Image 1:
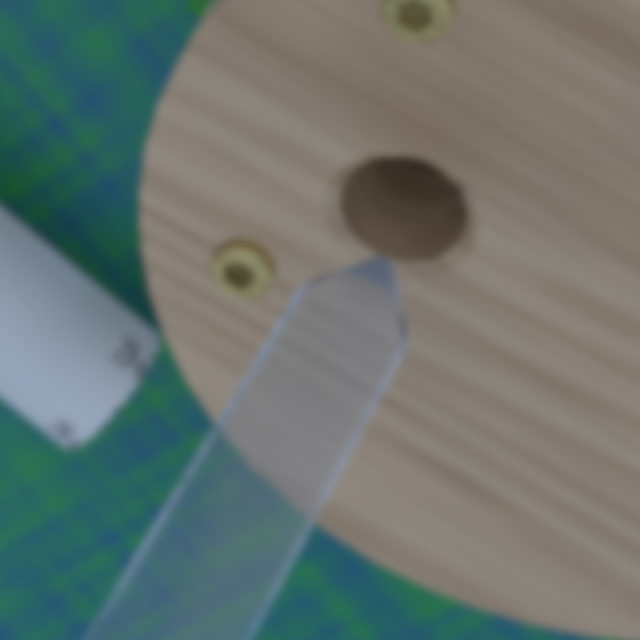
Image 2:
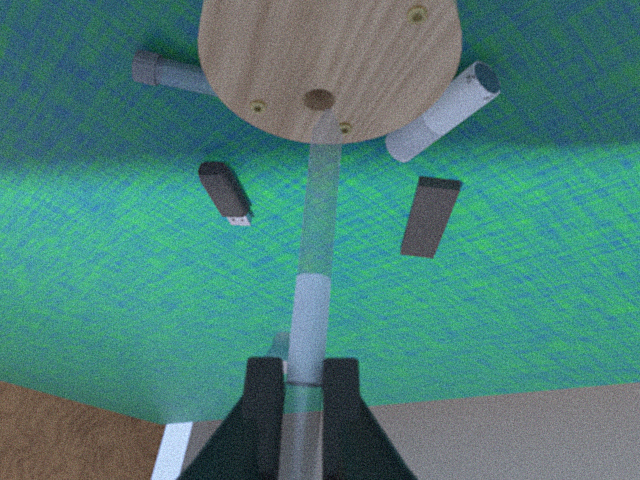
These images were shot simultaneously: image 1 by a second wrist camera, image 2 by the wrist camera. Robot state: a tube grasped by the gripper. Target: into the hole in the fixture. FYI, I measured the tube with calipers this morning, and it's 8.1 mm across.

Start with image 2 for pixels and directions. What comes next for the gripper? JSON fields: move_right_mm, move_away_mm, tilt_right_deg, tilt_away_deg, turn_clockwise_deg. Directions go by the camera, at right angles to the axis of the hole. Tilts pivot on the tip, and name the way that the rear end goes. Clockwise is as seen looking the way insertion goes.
{"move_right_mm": -2.8, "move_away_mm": -0.4, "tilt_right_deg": 4, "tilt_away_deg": -4, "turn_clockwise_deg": 0}
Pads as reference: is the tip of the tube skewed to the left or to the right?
right
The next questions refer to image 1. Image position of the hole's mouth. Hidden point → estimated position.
(400, 217)
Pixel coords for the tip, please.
(380, 269)
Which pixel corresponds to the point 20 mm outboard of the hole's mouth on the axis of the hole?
(325, 404)
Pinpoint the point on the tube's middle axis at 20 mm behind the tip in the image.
(284, 437)
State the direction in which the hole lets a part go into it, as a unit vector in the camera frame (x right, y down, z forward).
[0.34, -0.64, 0.69]
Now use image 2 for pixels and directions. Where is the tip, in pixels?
(329, 110)
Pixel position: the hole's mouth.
(319, 102)
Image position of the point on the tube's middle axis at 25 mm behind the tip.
(321, 191)
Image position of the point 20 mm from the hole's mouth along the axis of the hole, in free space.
(318, 162)
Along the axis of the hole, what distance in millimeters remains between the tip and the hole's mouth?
2.4 mm
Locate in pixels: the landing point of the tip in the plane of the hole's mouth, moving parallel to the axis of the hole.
(329, 103)
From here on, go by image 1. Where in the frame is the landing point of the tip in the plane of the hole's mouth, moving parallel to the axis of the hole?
(389, 247)
